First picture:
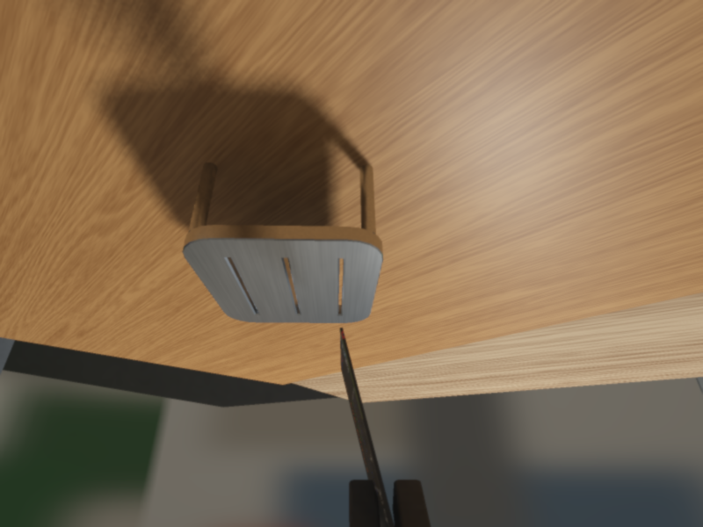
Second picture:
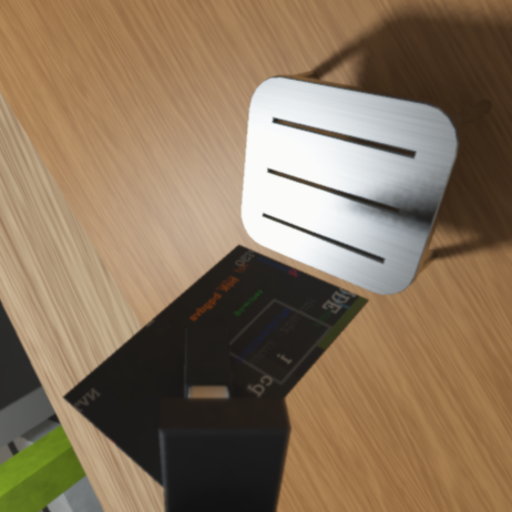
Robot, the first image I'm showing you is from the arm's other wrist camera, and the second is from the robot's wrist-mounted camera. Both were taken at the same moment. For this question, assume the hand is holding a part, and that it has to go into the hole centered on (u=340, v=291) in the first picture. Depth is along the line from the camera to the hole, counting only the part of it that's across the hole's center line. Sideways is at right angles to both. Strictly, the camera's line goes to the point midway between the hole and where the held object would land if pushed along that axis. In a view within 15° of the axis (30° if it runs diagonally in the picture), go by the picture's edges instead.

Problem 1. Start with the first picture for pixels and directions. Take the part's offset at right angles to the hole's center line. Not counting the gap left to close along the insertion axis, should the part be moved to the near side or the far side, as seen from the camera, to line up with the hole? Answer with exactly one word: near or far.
far

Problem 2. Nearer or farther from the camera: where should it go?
farther

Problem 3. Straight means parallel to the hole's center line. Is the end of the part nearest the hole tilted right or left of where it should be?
left

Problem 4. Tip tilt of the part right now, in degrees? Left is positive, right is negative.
+14°
